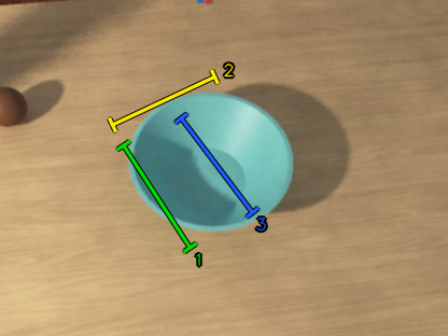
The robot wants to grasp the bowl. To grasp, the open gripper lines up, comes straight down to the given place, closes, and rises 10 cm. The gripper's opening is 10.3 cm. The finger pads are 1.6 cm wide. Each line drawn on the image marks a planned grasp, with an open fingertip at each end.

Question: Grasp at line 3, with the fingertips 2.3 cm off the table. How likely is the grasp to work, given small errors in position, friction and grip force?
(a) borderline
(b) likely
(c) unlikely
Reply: c
